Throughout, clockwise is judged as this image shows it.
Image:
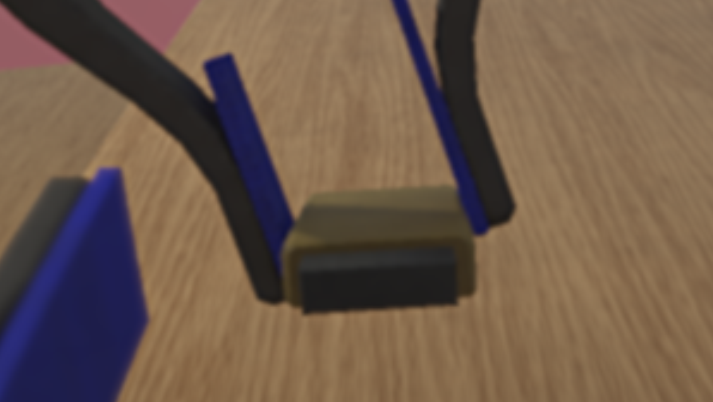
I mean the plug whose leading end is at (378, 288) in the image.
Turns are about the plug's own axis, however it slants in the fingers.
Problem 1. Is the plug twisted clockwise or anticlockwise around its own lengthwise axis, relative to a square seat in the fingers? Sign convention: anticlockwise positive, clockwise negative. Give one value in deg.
-16

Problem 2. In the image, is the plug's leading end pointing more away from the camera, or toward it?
Toward

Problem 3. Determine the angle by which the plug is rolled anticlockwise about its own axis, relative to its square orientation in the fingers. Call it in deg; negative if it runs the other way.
-16
